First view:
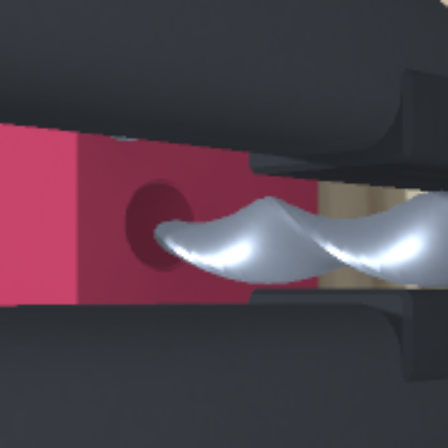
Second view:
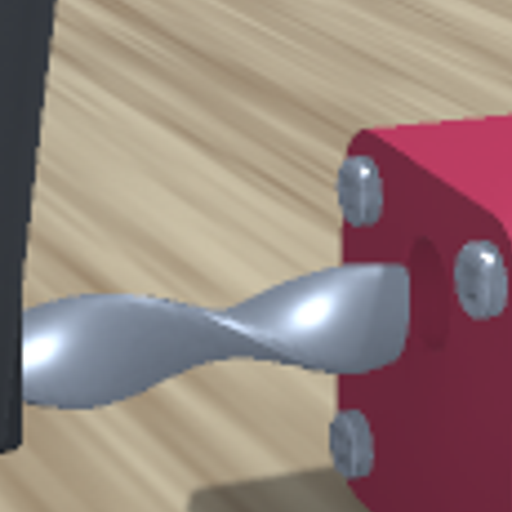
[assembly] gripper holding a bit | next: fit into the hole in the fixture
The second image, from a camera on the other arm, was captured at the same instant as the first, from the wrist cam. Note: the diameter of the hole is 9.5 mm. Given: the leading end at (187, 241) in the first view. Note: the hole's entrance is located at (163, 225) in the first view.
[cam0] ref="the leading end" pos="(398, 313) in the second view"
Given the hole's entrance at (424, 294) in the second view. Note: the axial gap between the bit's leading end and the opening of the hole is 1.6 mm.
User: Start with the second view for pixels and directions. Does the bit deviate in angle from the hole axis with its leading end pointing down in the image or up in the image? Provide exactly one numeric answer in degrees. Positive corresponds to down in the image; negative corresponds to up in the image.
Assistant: 1

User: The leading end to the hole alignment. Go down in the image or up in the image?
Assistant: up

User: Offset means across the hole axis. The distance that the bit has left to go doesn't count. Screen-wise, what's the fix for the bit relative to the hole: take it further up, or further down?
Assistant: Take it further up on the screen.

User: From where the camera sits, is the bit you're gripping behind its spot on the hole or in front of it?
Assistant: Behind

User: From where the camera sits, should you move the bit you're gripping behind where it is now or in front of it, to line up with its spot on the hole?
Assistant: In front
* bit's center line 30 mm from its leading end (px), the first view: (386, 238)
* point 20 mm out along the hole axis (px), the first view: (289, 219)
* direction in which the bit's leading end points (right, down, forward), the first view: [-0.79, -0.02, 0.62]
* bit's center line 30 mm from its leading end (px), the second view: (55, 355)
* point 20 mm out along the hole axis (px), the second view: (202, 325)
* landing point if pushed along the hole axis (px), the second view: (415, 311)
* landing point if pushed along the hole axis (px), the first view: (178, 241)

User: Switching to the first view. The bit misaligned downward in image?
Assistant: Yes

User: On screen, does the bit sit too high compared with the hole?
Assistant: No
